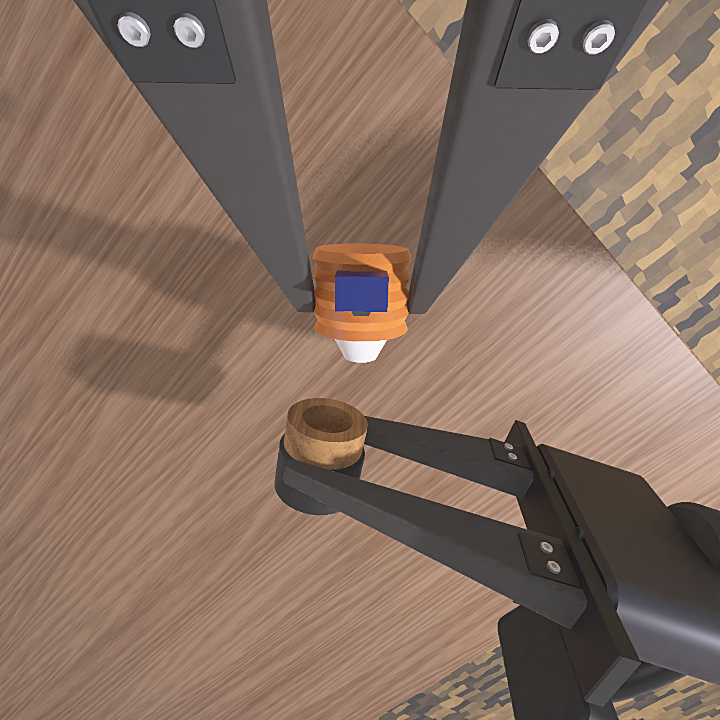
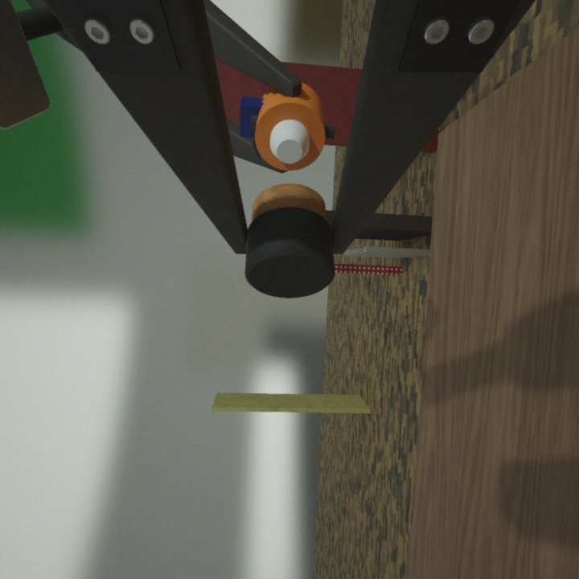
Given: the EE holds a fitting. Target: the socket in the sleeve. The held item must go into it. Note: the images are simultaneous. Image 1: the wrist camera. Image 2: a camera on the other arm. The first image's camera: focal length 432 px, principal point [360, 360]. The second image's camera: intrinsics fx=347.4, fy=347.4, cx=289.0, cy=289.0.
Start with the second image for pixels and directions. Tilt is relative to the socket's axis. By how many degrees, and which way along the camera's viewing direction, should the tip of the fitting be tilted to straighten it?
10° away from the camera
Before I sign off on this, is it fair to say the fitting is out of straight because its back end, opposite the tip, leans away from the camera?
Yes
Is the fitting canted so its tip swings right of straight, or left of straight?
Left
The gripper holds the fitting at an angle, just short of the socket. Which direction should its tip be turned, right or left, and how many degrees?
Right, 2 degrees
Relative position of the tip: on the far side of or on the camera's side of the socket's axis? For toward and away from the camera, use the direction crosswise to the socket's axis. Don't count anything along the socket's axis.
Camera's side
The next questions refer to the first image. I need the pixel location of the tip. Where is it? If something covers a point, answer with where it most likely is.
[360, 356]
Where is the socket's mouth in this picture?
[328, 418]
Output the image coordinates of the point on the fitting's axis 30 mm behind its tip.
[361, 272]
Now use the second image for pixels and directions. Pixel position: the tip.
[289, 151]
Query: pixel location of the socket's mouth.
[289, 210]
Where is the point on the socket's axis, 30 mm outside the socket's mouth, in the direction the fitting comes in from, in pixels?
[288, 161]
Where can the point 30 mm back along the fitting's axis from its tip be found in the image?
[290, 120]
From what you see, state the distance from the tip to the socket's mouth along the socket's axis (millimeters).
27.6 mm
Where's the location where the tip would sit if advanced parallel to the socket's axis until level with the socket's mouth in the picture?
[290, 198]
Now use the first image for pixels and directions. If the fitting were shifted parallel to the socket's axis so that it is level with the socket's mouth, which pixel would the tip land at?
[347, 421]
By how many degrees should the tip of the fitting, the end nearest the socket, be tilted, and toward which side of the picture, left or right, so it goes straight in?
10° to the left
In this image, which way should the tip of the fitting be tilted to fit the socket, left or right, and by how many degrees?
Left, 10 degrees
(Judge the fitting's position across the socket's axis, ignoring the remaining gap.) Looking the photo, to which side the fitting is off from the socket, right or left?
Right
